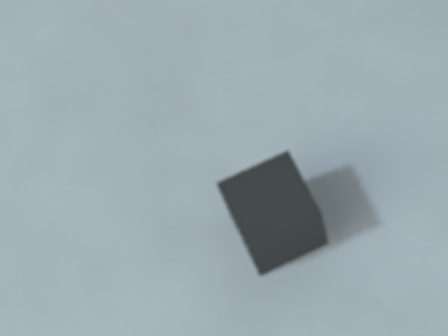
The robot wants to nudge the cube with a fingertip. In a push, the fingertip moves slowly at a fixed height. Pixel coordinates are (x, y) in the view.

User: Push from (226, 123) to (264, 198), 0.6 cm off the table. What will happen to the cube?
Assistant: It slides along with almost no turn.
